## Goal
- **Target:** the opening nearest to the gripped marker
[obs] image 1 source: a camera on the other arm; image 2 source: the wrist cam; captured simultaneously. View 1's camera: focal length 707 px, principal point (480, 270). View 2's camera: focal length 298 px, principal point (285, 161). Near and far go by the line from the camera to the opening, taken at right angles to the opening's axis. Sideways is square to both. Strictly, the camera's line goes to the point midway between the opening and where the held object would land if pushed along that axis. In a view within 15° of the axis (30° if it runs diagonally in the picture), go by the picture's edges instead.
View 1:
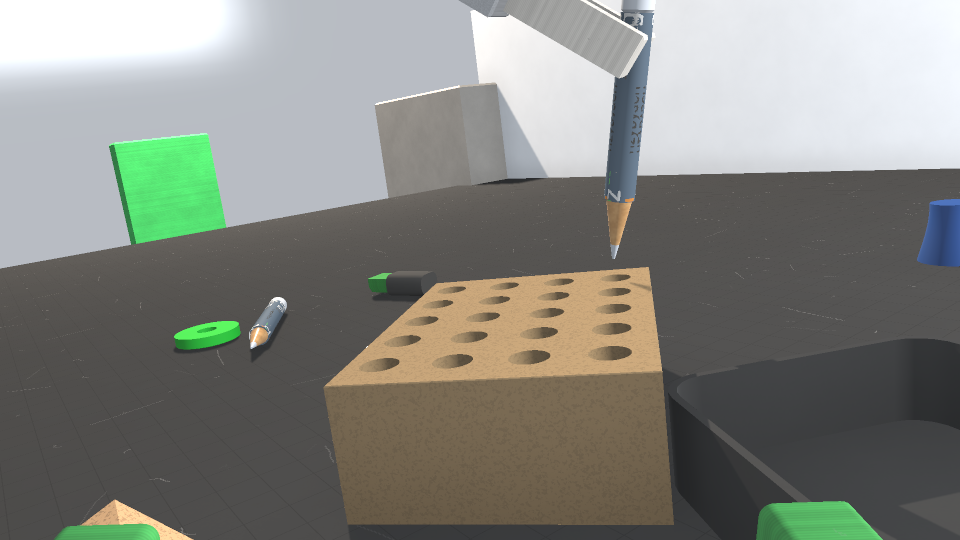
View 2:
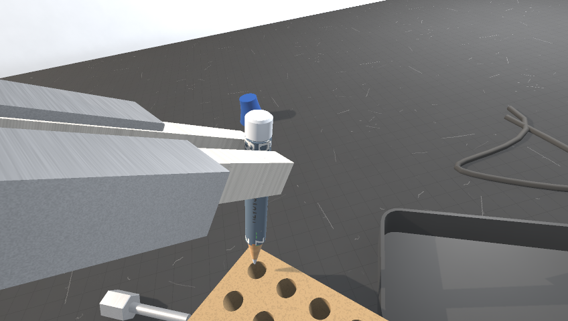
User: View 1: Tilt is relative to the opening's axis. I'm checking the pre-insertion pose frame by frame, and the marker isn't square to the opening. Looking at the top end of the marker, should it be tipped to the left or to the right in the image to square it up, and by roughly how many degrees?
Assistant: To the left, about 9.8°
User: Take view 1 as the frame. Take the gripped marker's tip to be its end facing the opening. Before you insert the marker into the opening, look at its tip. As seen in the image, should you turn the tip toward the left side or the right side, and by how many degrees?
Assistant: The right side, 9.8 degrees
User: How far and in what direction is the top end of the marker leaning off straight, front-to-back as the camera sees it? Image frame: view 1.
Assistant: 7.6° toward the camera
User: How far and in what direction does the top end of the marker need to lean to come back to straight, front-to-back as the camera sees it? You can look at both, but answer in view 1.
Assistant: 7.6° away from the camera
